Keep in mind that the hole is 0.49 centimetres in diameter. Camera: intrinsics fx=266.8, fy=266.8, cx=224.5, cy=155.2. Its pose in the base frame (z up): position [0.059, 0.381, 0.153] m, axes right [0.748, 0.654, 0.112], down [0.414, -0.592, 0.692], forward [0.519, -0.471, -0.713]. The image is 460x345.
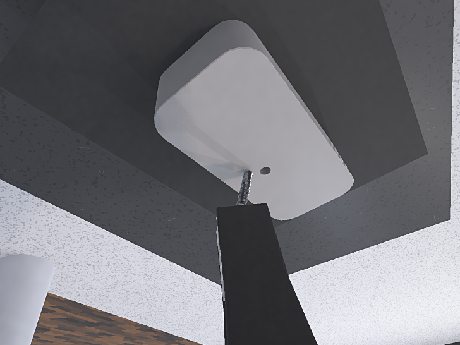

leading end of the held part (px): (248, 172)
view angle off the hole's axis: 50°

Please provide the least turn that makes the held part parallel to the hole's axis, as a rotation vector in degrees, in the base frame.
[-15, 13, 0]

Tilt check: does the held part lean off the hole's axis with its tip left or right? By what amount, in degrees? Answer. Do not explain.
right, 19°

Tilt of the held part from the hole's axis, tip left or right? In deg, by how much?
right, 19°

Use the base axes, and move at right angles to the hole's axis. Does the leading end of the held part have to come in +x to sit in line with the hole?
yes
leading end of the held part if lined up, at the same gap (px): (265, 172)

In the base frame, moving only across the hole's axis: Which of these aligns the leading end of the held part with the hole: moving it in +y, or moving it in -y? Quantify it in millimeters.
+y, 5 mm
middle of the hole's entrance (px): (265, 171)
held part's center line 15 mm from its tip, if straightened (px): (255, 200)

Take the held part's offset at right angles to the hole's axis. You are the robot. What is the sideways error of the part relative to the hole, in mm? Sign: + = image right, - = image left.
-7 mm

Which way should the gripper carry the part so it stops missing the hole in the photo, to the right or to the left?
It should carry it to the right.
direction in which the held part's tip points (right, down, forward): [0.22, -0.71, 0.66]

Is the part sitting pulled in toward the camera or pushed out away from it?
Pulled in toward the camera, 3 mm.

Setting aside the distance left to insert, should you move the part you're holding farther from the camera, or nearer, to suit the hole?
Farther
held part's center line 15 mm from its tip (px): (242, 200)
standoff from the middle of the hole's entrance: 1 mm
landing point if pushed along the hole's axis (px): (248, 171)
